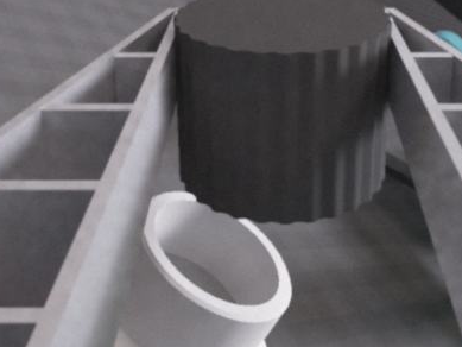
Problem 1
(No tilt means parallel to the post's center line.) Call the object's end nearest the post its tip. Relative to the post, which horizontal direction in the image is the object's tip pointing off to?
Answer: Right
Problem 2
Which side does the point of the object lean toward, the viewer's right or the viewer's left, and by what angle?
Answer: The viewer's right, 29.4°
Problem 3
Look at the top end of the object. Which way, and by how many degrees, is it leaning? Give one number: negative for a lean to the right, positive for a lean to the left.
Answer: +29.4°
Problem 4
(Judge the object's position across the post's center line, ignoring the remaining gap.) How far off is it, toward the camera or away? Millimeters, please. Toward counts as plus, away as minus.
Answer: -1.7 mm
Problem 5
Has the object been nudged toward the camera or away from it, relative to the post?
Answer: Away from it
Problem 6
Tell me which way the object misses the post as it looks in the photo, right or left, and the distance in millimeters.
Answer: Right, 1.4 millimeters
